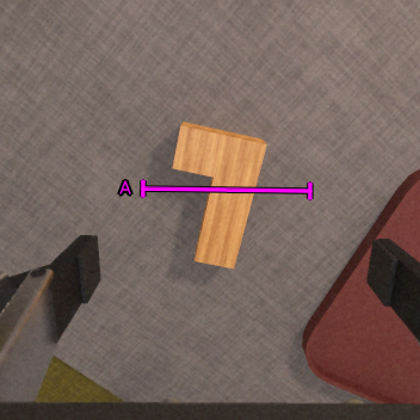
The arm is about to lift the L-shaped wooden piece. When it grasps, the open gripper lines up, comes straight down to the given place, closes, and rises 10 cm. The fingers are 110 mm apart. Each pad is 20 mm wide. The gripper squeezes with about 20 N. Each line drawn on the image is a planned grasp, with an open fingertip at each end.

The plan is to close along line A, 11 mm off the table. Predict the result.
It's held firmly, and lifts cleanly.
